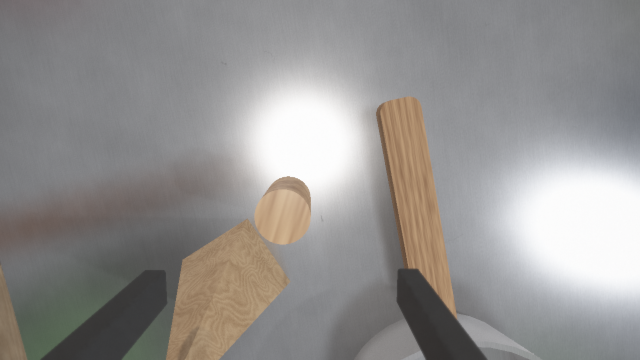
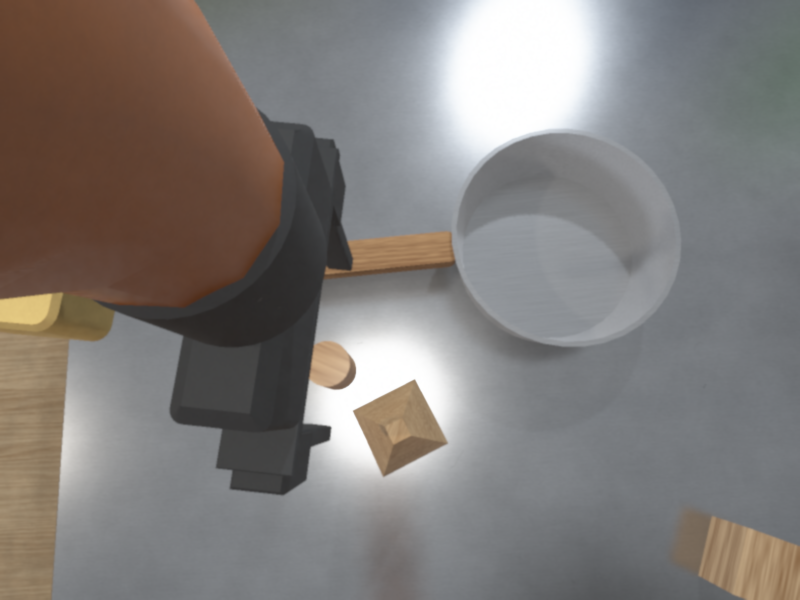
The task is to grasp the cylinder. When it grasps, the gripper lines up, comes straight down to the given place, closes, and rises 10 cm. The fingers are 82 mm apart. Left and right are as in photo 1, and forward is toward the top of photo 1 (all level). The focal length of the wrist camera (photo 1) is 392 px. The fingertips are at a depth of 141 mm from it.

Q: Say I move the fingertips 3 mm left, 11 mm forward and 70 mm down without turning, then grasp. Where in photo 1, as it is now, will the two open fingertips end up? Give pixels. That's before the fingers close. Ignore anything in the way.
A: (209, 214) and (363, 214)

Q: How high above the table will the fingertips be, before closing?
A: 54 mm

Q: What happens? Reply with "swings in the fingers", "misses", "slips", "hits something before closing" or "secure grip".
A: secure grip

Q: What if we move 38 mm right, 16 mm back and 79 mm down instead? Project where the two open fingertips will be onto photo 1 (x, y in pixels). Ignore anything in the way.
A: (288, 256) and (432, 256)

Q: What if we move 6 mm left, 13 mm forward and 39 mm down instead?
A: (184, 223) and (365, 223)
